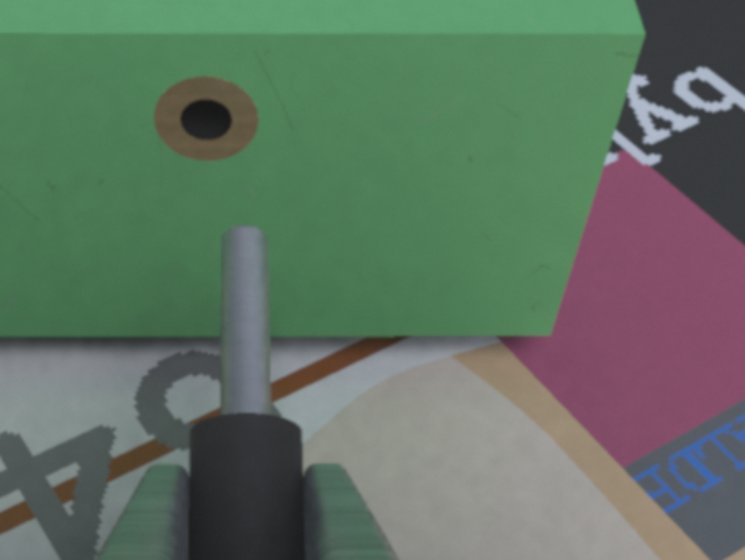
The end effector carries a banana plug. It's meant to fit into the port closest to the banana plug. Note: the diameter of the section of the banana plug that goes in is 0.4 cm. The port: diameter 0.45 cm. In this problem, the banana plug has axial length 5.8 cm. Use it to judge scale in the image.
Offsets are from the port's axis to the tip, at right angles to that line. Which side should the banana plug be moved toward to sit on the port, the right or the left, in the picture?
left
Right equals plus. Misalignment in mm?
3.4 mm
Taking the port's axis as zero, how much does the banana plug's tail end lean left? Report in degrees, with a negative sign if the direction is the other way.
-1
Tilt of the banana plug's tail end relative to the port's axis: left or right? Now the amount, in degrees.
Right, 1 deg
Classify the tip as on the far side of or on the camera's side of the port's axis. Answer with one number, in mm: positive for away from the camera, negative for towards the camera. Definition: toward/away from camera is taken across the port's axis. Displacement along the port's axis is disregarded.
4.0
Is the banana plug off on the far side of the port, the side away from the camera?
Yes
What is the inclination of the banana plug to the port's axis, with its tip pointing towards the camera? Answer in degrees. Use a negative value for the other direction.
16
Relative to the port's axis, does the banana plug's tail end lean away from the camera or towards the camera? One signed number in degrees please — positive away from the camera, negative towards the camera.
16
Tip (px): [244, 232]
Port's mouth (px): [206, 119]
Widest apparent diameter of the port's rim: 52 px
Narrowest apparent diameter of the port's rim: 41 px
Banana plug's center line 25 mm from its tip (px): [246, 519]
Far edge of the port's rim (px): [206, 140]
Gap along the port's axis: 9.5 mm
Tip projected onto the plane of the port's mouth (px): [244, 157]
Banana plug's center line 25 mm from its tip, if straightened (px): [244, 480]
